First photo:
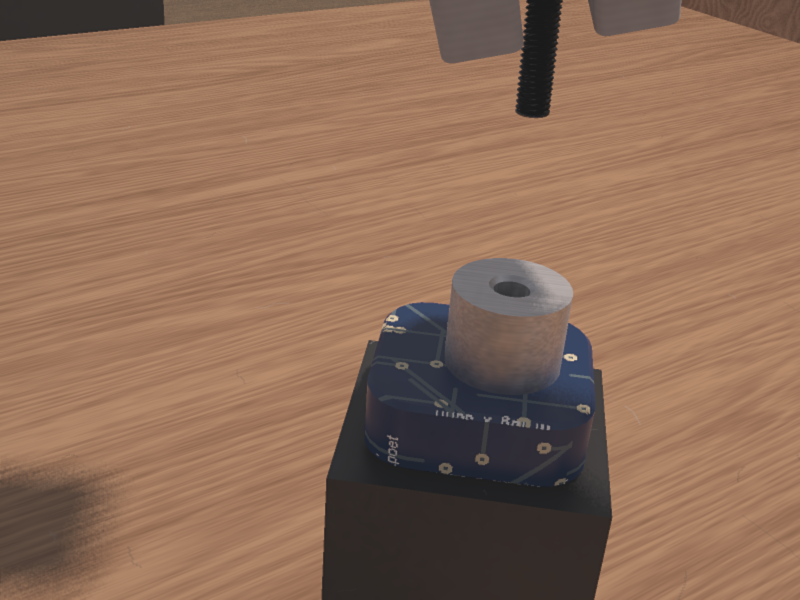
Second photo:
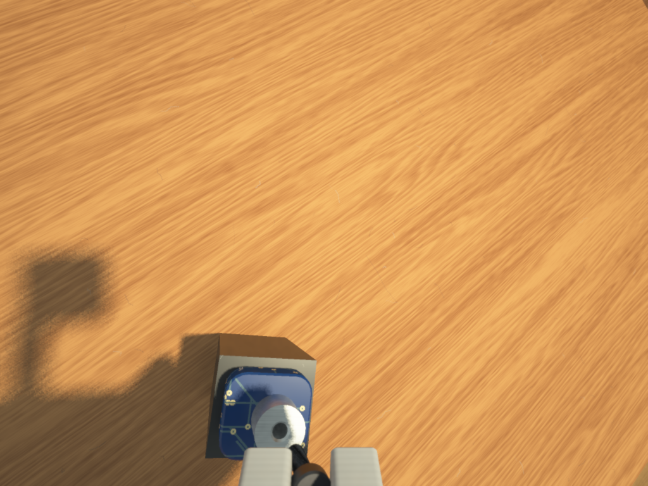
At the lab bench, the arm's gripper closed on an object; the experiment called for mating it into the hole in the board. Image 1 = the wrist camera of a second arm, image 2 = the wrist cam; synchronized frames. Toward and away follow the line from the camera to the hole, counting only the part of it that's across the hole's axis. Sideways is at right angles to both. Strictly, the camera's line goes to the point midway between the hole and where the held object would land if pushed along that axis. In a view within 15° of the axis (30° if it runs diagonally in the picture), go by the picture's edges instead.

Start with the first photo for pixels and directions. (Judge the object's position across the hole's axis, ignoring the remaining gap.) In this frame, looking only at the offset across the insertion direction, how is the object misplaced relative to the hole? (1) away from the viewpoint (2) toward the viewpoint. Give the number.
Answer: 1
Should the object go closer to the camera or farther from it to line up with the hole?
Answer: Closer
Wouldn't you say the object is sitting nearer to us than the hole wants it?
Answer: No
